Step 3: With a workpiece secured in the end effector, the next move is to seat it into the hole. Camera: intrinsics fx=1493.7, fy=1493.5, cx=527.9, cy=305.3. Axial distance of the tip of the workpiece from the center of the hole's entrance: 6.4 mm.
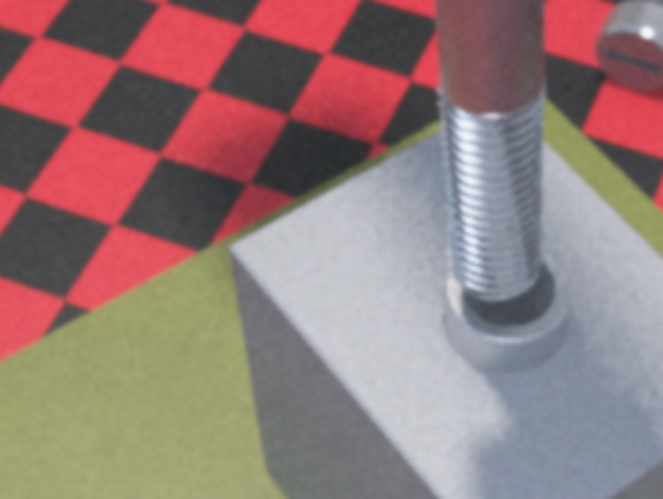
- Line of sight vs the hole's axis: 35.4 degrees
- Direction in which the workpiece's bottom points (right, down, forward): [-0.01, 0.57, 0.82]
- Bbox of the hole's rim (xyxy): [461, 249, 555, 326]
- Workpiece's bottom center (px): [495, 265]
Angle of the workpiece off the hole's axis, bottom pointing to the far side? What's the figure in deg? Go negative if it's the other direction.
0.0
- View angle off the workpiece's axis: 36.4 degrees
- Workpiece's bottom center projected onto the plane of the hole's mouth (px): [493, 293]
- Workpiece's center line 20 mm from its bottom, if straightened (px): [503, 165]
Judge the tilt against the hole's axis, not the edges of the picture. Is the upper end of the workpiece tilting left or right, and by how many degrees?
Left, 3.4 degrees
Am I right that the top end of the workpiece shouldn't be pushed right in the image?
No
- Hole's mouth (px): [508, 287]
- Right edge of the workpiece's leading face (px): [539, 267]
